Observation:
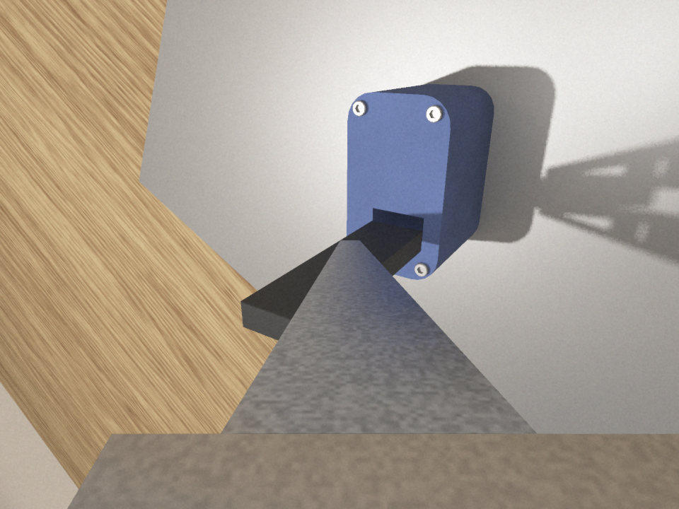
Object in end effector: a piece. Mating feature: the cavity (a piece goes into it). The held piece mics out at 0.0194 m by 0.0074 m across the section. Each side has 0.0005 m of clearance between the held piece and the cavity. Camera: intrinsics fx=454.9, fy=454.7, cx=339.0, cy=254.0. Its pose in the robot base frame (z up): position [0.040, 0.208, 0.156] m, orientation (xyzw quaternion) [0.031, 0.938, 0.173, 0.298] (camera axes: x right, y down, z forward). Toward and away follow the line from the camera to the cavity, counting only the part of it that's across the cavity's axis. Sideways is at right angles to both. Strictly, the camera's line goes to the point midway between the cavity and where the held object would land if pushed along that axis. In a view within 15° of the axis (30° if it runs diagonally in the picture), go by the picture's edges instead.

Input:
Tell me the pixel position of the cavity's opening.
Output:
[397, 223]
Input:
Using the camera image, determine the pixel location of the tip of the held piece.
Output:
[396, 235]
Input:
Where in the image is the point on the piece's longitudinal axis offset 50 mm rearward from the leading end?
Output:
[315, 294]
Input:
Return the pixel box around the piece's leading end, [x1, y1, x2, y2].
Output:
[371, 220, 422, 251]
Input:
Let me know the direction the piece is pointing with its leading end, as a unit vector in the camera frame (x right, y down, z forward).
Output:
[0.53, -0.35, 0.78]
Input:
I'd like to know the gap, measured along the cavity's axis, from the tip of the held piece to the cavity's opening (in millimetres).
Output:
7.1 mm
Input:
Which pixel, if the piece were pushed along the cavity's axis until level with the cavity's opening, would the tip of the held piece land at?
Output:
[404, 229]
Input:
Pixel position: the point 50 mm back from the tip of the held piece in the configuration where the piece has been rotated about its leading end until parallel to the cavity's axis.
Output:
[311, 293]
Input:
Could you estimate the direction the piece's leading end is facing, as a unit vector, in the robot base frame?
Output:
[0.03, 0.00, -1.00]
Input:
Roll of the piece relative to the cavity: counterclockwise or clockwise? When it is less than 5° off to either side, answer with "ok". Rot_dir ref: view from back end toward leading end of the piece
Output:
ok
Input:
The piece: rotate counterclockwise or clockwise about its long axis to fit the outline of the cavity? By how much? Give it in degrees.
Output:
0.0°
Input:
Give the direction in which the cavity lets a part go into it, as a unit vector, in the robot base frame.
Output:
[0.00, 0.00, -1.00]
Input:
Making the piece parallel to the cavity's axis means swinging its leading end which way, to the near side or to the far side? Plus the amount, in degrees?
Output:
Near side, 1.3°
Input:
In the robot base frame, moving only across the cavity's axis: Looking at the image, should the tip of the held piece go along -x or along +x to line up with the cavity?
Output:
+x
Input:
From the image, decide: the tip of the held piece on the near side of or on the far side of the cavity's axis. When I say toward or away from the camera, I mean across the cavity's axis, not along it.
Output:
Near side
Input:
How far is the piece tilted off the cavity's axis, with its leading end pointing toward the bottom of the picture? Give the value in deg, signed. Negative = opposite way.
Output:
-0.8
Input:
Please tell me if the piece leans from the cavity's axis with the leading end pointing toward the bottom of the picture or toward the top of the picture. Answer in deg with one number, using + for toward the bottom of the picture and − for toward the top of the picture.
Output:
-0.8
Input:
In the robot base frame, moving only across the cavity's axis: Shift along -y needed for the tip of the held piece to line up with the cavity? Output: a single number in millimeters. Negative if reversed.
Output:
+2.1
